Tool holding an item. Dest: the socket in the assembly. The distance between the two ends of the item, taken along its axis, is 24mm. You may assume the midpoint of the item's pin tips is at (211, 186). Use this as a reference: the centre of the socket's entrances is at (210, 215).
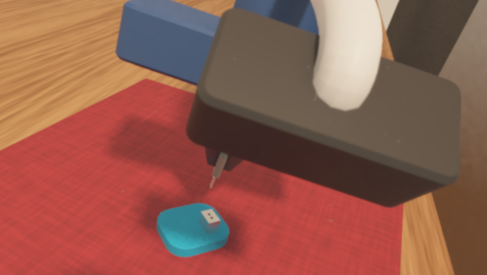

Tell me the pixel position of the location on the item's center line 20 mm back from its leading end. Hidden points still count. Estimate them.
(221, 159)
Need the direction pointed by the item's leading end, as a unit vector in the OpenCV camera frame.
[-0.28, 0.80, 0.53]
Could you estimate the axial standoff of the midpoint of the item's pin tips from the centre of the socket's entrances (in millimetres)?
21.7 mm
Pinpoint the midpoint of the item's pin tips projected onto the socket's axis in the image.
(215, 189)
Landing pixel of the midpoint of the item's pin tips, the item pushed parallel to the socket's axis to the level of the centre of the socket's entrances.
(206, 212)
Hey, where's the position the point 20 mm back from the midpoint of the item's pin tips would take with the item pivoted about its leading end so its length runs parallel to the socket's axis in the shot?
(216, 159)
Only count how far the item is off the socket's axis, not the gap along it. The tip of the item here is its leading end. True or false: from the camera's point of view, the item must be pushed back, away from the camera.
False
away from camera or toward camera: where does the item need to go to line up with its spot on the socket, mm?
toward camera, 2.7 mm
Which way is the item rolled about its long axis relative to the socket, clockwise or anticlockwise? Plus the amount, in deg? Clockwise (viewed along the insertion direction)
Hard to tell from this view: probably between 53° clockwise and 5° clockwise. A closer look or another angle would help.
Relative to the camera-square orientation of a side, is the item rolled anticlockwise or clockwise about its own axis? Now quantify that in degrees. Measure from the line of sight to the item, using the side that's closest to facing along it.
Unclear from this view: somewhere between 7° clockwise and 40° anticlockwise. A closer look or another angle would help.
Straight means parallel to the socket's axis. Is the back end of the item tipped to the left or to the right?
right
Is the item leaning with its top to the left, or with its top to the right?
Top to the right
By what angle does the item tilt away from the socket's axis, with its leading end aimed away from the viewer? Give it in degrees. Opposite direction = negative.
-5
